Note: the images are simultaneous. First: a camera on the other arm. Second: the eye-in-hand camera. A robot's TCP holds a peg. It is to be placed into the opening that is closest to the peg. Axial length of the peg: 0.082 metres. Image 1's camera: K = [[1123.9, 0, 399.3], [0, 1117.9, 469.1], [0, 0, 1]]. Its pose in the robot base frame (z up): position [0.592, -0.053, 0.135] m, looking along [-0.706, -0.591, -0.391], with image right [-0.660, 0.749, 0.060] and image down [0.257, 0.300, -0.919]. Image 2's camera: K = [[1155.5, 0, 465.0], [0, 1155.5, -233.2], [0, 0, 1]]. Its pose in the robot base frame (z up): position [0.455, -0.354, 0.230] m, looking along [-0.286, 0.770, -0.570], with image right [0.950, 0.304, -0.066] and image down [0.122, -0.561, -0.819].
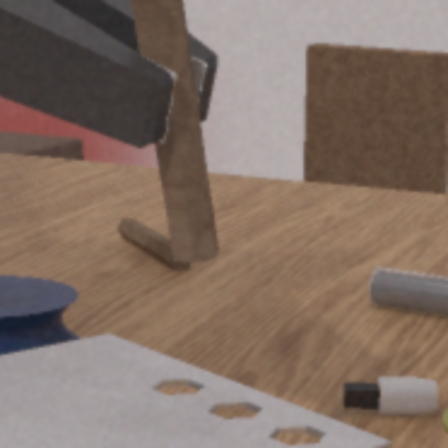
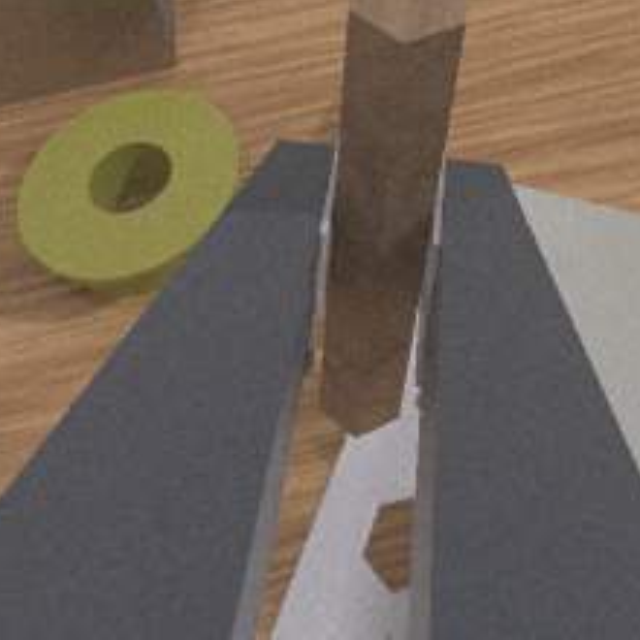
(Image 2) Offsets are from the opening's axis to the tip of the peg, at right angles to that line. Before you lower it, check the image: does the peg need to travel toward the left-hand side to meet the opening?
No
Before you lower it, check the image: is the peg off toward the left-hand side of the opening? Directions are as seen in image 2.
Yes
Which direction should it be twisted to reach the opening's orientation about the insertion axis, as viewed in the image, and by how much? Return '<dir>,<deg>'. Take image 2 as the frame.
clockwise,15
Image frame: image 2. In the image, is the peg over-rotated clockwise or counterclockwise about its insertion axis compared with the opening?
counterclockwise
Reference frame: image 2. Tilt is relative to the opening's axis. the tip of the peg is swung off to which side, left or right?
left
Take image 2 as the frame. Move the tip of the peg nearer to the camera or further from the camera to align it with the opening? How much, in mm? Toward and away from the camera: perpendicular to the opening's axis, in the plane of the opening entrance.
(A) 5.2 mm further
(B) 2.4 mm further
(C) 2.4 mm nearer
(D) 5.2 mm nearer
D
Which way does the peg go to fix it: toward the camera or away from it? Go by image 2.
Toward the camera, 5.2 mm.
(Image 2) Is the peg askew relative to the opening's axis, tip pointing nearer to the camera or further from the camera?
further
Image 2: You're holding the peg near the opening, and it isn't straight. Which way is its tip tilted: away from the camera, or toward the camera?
away
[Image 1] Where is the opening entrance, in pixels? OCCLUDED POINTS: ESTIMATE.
(178, 386)
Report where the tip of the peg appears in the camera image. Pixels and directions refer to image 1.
(196, 254)
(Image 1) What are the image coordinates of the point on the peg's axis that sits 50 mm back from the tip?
(166, 55)
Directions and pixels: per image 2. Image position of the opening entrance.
(406, 540)
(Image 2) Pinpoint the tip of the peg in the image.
(361, 389)
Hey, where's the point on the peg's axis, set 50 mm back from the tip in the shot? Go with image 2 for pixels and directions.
(386, 183)
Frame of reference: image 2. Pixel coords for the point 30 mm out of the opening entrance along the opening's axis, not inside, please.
(386, 446)
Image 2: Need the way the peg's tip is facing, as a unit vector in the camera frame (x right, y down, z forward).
[-0.11, 0.79, 0.60]
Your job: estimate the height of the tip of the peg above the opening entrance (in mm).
36.5 mm
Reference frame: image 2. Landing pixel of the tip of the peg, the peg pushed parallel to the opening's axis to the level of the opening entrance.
(389, 509)
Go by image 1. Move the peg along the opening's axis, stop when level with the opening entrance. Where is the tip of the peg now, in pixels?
(198, 386)
